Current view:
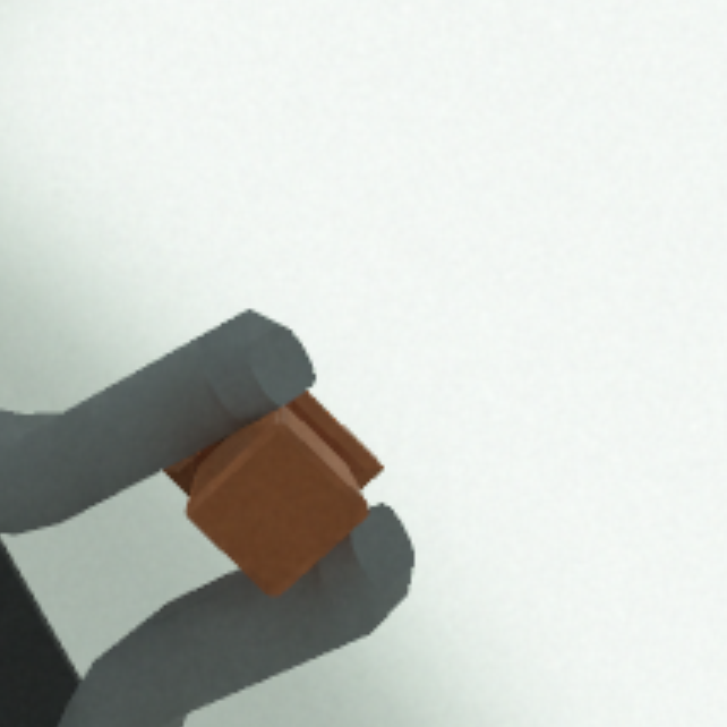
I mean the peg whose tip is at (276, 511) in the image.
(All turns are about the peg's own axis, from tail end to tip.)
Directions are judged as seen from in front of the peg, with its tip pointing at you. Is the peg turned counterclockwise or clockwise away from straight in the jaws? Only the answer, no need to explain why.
Counterclockwise
